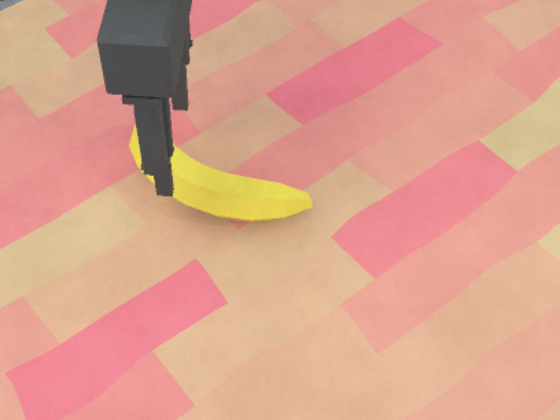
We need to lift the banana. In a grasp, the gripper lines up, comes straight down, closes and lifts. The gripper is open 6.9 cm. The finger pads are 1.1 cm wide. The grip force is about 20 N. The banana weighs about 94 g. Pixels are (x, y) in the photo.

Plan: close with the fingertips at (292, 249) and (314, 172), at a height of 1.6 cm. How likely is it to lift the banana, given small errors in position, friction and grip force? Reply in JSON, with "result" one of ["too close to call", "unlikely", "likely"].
{"result": "unlikely"}
